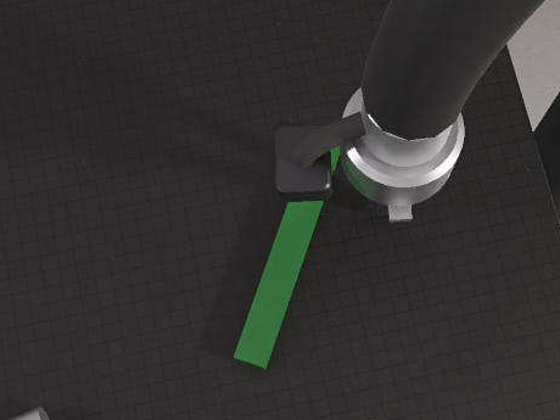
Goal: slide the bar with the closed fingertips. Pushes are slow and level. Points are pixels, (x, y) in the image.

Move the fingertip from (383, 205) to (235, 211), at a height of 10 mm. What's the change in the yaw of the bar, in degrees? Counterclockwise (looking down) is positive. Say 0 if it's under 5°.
40
